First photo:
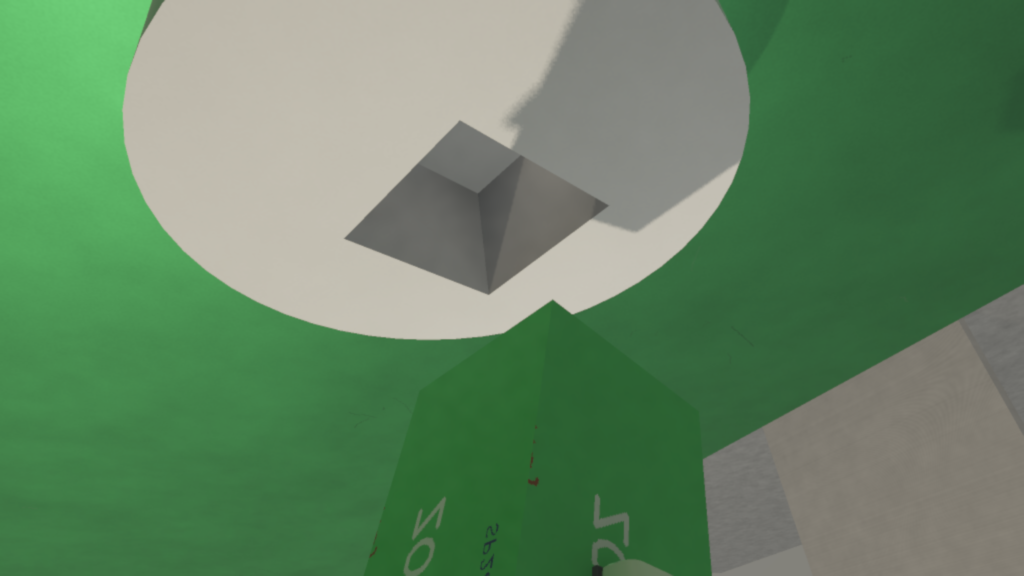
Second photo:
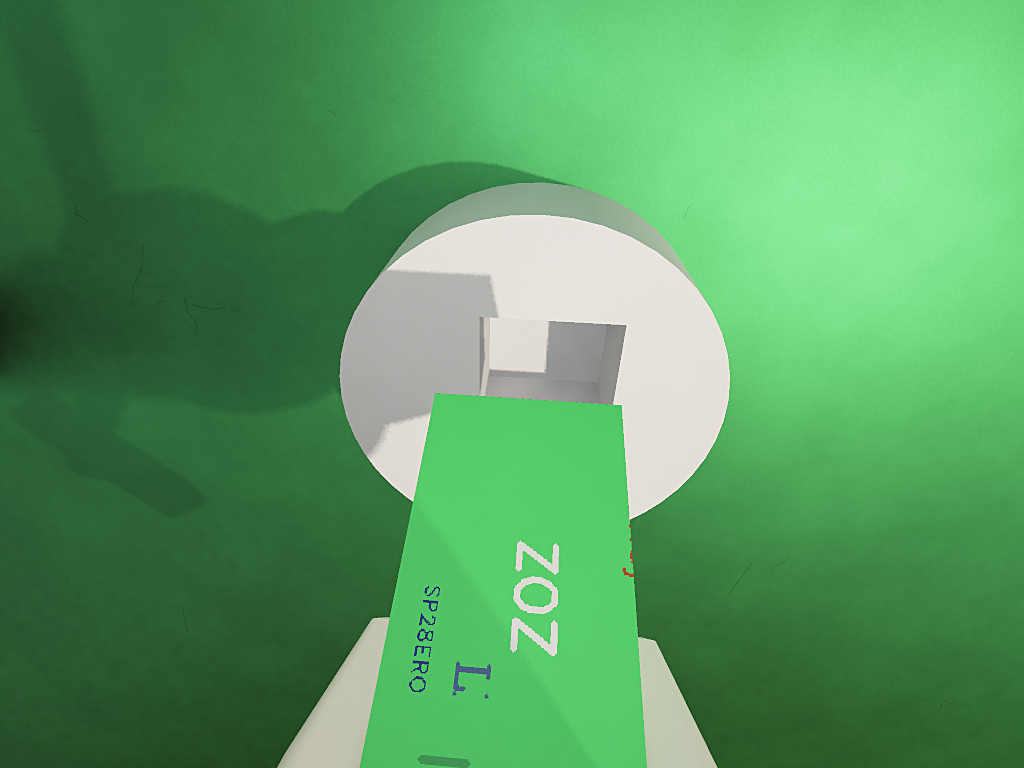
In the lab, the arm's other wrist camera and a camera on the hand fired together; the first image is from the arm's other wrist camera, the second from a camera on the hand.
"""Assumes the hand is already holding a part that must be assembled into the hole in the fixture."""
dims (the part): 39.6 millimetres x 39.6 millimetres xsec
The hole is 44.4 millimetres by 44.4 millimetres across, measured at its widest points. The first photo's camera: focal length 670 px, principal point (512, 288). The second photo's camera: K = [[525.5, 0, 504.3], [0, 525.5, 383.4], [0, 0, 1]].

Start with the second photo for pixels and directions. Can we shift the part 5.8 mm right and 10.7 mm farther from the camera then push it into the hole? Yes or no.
No. Swing the part's tail end 19.2 degrees closer to the camera, pivoting on its tip. Then make that move, and slide it straight in.
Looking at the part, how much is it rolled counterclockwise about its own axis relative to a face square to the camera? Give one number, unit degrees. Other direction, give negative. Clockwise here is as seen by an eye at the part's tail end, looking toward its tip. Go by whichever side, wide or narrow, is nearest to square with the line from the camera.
0.1
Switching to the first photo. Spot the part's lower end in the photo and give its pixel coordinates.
(555, 400)
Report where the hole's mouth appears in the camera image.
(476, 222)
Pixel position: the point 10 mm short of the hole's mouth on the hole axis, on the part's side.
(480, 256)
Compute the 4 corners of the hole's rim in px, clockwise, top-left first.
(459, 120), (609, 205), (488, 295), (343, 238)
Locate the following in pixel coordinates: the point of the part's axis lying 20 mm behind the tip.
(545, 489)
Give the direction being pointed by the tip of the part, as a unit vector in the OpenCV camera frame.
[0.14, -0.67, 0.73]
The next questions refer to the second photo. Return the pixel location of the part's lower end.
(524, 447)
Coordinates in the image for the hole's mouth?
(547, 382)
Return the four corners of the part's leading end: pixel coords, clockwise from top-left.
(435, 392), (621, 404), (595, 490), (450, 479)
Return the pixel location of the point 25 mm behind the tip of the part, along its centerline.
(518, 548)
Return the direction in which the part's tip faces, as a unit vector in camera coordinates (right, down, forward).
[0.08, -0.79, 0.61]
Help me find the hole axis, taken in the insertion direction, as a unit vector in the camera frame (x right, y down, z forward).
[0.07, -0.54, 0.84]
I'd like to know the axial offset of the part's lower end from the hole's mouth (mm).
45.8
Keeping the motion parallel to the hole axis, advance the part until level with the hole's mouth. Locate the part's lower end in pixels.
(529, 353)
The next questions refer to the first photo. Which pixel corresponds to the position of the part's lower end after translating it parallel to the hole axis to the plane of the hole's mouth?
(527, 224)
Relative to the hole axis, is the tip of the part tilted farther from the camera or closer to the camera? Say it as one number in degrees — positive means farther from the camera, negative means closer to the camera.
14.2
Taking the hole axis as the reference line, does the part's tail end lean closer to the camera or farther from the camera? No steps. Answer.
closer
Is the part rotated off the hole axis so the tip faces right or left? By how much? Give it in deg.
13.0 degrees right
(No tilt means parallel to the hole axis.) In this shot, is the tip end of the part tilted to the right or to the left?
It's tilted to the right.
